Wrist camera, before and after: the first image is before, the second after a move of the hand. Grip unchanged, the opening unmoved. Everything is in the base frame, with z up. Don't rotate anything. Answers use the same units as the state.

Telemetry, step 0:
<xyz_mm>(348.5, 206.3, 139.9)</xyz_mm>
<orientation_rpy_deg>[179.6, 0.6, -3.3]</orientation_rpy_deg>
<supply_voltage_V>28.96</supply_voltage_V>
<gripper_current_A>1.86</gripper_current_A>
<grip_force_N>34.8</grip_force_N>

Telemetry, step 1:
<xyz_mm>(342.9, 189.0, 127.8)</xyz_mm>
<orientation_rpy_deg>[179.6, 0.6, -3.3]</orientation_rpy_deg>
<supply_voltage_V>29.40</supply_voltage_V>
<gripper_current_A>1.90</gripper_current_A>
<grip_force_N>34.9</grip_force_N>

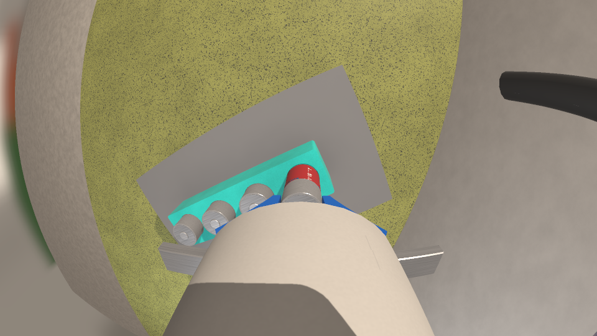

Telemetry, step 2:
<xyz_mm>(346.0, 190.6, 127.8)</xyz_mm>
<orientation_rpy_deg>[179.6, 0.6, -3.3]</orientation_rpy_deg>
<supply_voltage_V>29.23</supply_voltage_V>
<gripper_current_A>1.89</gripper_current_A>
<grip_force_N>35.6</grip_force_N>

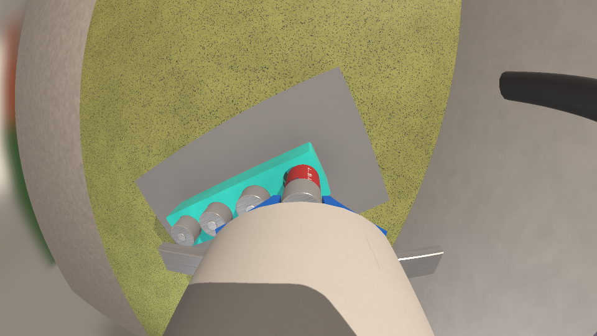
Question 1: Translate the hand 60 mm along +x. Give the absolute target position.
(406.0, 190.6, 127.8)
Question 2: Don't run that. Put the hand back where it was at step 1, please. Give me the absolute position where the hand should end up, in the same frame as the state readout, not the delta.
(342.9, 189.0, 127.8)
